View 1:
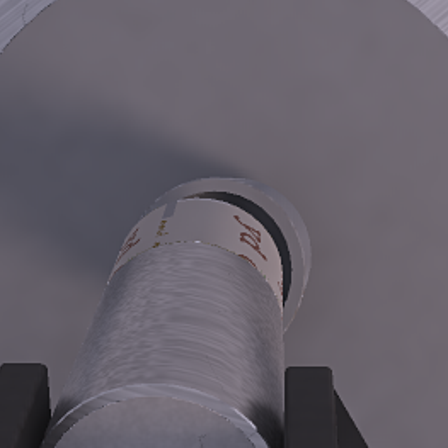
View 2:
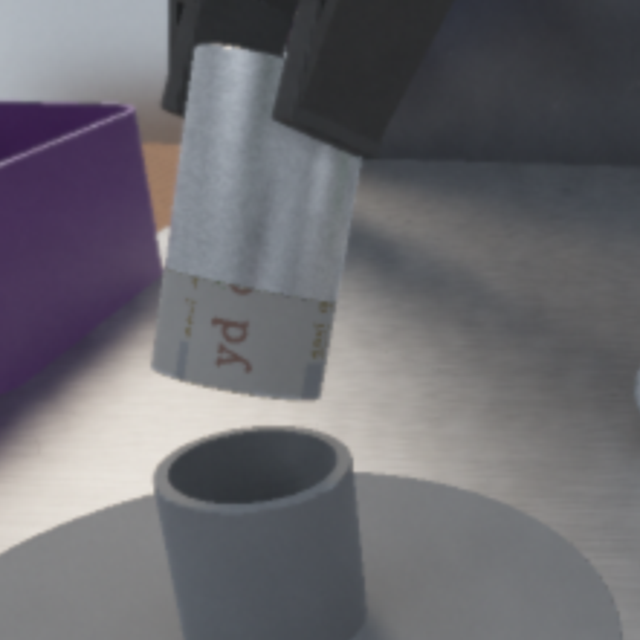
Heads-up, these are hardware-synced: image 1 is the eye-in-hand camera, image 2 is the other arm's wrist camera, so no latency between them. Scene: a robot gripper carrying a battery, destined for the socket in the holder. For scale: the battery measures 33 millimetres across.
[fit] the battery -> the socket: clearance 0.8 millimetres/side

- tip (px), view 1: [199, 274]
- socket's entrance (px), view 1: [213, 270]
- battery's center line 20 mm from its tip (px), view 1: [189, 328]
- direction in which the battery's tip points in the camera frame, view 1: [0.00, -0.20, 0.98]
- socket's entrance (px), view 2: [254, 464]
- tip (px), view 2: [237, 384]
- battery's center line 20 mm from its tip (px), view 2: [252, 285]
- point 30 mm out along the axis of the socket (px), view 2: [234, 328]
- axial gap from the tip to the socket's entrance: 19 mm
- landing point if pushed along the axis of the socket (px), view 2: [249, 466]
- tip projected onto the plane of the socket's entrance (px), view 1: [213, 265]
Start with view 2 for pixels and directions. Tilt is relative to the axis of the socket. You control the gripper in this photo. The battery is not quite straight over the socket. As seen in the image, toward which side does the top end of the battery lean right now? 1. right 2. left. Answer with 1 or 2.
1
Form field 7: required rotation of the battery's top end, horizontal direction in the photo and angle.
Left, 16.4°
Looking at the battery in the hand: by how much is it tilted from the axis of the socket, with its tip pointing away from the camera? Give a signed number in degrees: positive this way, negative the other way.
-14.1
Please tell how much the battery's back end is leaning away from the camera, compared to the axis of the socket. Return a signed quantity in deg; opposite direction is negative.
14.1
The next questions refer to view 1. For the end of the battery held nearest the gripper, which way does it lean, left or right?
right
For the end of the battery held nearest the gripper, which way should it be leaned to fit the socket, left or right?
left
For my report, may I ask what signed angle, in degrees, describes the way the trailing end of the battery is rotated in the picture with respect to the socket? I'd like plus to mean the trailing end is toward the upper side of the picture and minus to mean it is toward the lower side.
-21.1°
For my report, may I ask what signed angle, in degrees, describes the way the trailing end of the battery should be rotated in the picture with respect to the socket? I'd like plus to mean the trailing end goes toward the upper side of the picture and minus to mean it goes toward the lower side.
+21.1°
